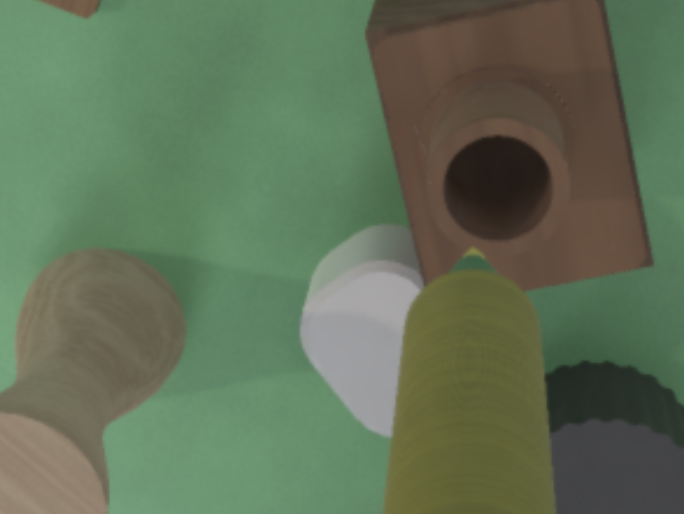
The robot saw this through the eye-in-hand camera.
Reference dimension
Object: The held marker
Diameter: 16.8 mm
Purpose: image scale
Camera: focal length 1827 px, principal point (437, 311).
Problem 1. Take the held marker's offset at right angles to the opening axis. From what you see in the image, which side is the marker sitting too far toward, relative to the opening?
The left
